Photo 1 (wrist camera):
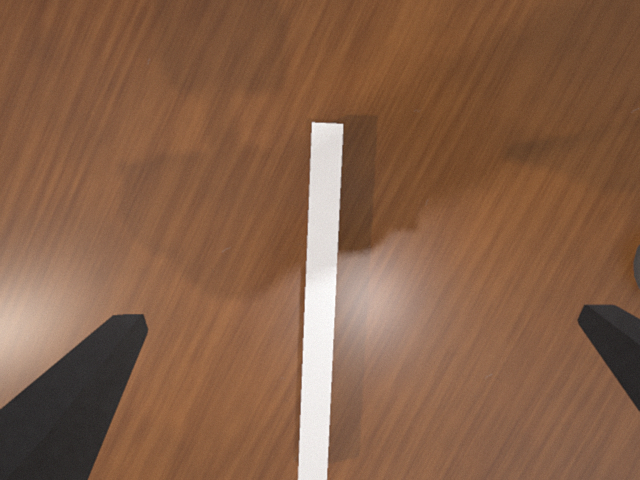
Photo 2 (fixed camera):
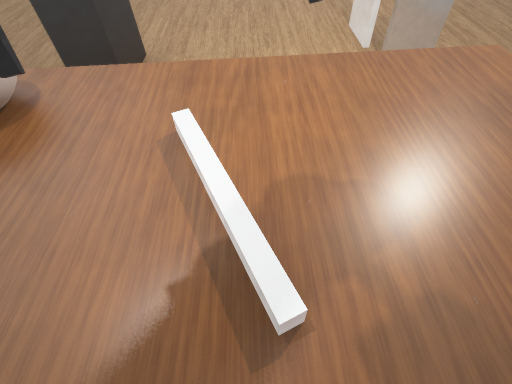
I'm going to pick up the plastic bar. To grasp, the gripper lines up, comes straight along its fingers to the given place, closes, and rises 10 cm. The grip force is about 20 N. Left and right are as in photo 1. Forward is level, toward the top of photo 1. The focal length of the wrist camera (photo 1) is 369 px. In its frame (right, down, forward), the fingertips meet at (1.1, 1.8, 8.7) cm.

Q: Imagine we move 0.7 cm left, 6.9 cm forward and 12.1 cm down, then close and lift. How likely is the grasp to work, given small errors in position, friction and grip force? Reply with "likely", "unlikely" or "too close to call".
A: likely

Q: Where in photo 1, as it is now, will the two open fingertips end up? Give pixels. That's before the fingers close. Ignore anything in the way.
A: (228, 128) and (416, 125)

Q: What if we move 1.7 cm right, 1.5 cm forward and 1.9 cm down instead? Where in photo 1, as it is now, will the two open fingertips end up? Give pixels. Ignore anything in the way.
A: (236, 249) and (596, 243)

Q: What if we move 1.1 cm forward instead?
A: (144, 275) and (583, 266)

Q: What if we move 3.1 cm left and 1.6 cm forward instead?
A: (3, 253) and (450, 245)

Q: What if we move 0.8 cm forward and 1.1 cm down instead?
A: (163, 276) and (552, 269)
